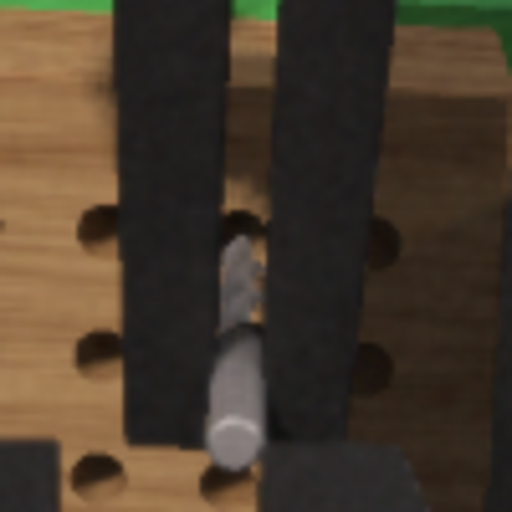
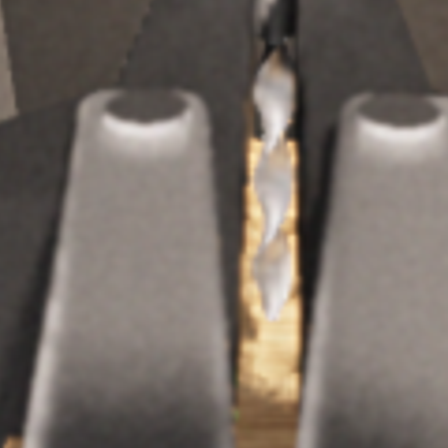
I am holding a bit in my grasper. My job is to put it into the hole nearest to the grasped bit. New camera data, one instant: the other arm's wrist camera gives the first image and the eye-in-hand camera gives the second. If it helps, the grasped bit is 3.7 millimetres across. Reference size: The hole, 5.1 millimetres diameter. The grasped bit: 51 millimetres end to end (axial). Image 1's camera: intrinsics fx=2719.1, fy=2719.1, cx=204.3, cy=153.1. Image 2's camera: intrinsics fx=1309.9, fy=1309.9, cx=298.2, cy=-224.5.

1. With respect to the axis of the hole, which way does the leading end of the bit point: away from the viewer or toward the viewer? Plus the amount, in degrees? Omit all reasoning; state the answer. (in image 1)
4.0° away

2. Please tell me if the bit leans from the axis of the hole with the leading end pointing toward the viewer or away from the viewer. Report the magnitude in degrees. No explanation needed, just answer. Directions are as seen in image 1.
4.0° away

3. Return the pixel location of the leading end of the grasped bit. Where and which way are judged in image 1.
(243, 257)

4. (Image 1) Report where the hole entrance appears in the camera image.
(238, 238)

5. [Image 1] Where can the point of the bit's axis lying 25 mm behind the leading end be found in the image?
(239, 338)

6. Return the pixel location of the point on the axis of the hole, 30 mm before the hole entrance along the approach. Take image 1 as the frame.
(231, 358)

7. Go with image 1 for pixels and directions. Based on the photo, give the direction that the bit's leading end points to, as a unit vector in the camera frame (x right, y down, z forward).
[0.03, -0.21, 0.98]

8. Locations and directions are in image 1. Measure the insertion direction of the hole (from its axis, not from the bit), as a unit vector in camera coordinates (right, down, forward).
[0.03, -0.27, 0.96]

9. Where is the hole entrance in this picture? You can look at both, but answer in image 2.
(275, 360)

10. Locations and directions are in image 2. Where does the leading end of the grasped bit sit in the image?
(270, 307)

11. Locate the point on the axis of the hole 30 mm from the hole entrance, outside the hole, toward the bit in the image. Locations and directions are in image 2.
(281, 64)

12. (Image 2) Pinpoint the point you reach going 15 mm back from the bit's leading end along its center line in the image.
(273, 166)

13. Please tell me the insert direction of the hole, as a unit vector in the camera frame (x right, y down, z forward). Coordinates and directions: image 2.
[-0.02, 0.98, 0.22]

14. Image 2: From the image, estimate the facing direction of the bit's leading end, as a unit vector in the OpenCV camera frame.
[-0.02, 0.96, 0.28]

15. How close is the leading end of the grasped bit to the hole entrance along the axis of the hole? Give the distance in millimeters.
6 mm

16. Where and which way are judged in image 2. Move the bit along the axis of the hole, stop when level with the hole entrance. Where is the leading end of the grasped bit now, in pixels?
(269, 362)

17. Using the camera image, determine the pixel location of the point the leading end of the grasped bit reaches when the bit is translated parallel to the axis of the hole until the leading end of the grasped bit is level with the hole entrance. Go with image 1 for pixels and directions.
(244, 236)

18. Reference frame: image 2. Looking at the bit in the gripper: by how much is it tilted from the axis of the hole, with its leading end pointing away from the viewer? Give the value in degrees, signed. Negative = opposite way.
4.0

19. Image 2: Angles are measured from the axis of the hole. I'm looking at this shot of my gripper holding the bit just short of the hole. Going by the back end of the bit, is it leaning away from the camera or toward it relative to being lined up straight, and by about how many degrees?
Toward the camera, 4.0°
